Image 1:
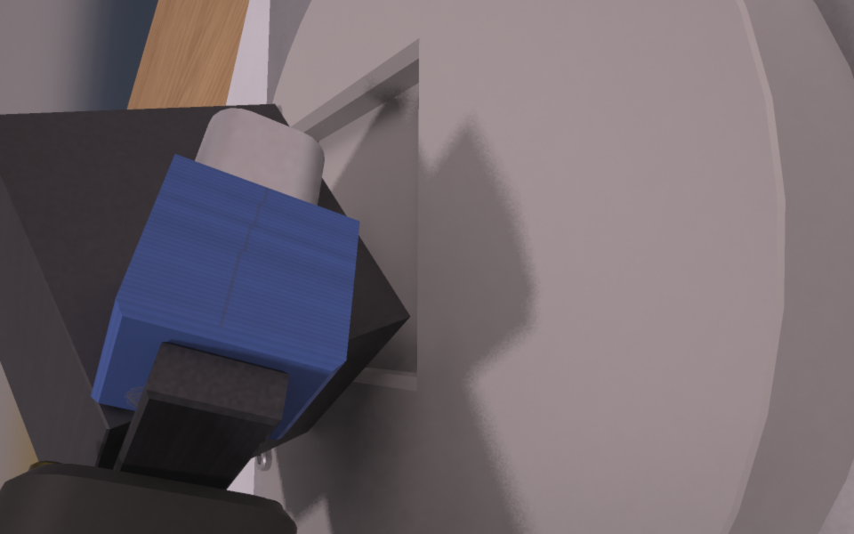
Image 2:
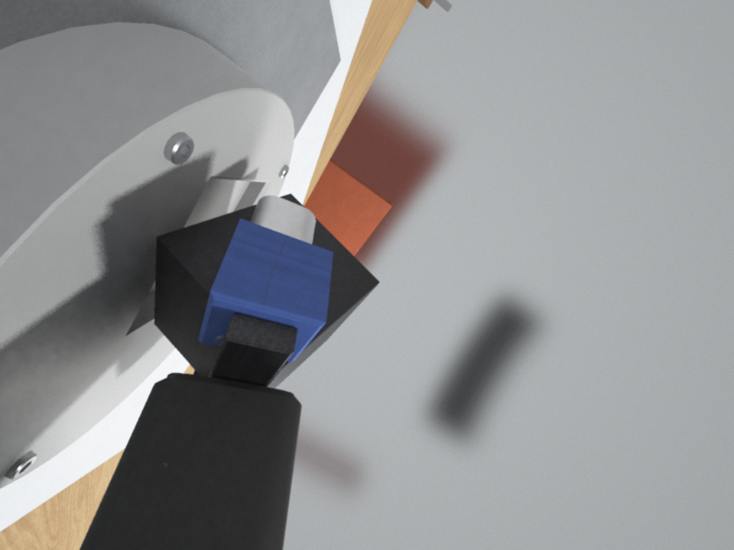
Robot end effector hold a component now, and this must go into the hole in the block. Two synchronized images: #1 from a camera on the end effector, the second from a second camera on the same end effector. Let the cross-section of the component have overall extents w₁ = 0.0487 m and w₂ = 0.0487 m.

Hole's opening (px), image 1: (337, 232)
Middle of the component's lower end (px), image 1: (293, 279)
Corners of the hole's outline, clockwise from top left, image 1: (288, 135), (412, 53), (410, 378), (282, 362)
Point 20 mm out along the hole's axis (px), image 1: (242, 222)
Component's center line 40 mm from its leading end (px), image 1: (78, 337)
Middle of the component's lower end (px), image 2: (223, 257)
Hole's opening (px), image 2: (213, 244)
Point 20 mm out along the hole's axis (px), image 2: (257, 272)
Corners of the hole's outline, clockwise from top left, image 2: (211, 182), (269, 184), (213, 280), (132, 329)
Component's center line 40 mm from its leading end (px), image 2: (296, 335)
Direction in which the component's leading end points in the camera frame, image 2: [-0.70, -0.71, 0.10]
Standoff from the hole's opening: 8.4 mm
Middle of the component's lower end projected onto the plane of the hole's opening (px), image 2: (202, 244)
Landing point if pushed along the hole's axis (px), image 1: (331, 281)

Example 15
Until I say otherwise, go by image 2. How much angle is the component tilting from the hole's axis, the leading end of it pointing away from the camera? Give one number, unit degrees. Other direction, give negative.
12

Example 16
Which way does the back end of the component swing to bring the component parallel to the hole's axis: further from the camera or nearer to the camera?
Further

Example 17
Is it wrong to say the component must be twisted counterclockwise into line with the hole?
Yes

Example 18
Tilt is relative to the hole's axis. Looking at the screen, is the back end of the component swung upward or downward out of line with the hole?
downward

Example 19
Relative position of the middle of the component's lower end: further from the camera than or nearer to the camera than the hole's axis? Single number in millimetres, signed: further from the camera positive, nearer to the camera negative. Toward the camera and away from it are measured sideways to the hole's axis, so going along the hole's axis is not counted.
-10.2

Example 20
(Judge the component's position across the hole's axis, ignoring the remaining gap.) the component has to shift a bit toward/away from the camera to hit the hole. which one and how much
away, 10.2 mm

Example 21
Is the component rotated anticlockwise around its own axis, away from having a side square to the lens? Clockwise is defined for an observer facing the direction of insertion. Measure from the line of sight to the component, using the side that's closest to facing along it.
No

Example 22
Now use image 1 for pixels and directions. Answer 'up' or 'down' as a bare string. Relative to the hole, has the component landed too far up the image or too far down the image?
down

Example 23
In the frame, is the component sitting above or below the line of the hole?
Below
